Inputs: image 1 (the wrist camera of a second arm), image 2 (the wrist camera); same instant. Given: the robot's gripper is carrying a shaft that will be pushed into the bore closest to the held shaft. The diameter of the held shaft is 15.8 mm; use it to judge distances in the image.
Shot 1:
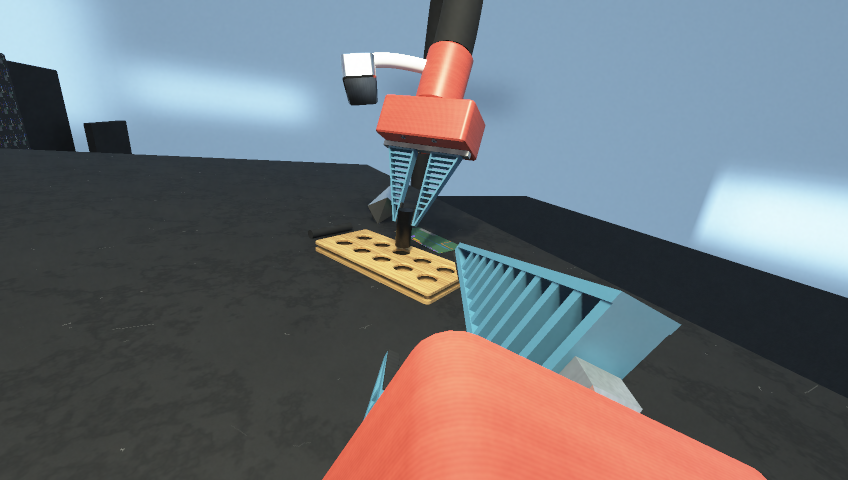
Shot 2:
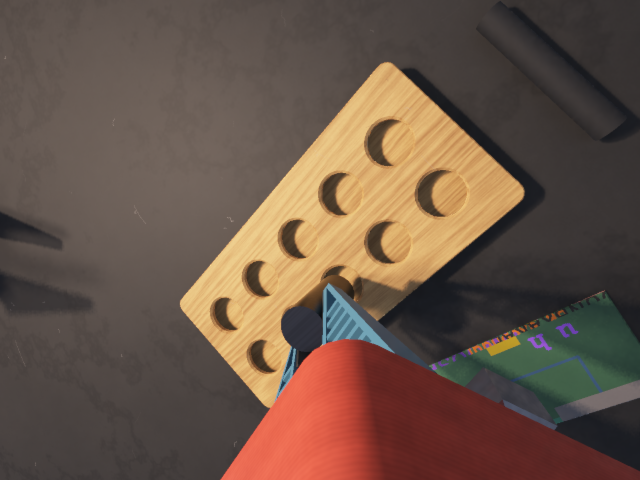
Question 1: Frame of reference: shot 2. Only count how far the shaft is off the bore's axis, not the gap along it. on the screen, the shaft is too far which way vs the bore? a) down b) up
a
